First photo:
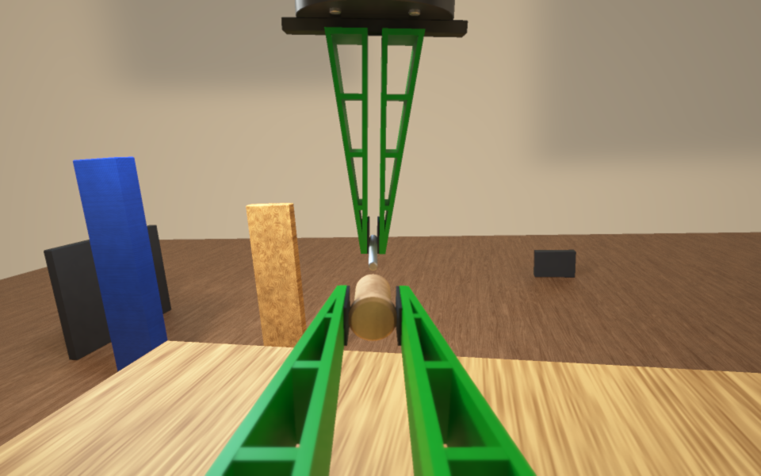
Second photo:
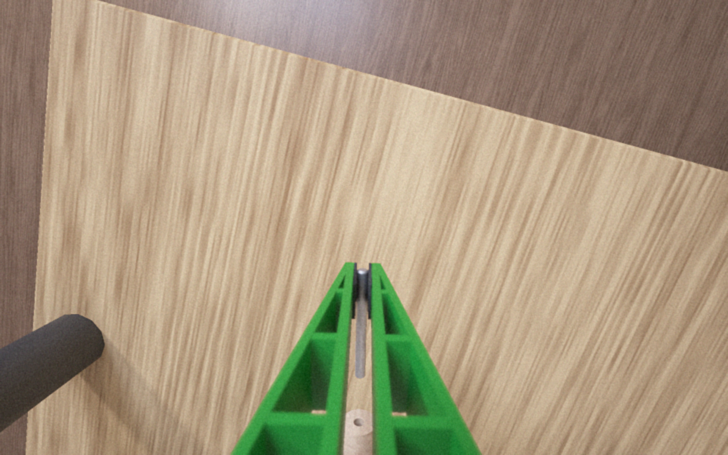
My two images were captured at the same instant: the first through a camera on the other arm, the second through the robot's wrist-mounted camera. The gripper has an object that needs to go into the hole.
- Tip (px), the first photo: [373, 266]
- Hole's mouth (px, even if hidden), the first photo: [373, 290]
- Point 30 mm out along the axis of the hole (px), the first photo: [373, 264]
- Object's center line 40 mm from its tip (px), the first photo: [373, 241]
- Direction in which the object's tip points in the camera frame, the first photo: [0.02, 0.28, -0.96]
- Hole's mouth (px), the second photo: [359, 421]
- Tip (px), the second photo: [360, 376]
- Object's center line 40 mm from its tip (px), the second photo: [362, 286]
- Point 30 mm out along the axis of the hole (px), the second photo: [360, 362]
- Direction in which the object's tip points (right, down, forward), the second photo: [-0.02, 0.95, 0.30]
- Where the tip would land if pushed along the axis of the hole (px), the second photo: [358, 423]
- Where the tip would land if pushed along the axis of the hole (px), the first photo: [372, 288]

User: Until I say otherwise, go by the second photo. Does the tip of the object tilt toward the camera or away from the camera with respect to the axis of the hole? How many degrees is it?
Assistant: Toward, 1°

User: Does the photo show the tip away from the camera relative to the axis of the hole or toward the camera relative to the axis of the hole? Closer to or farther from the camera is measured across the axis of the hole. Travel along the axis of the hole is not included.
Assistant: Toward

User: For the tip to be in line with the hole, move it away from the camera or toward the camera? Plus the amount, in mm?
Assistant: Away, 0.9 mm
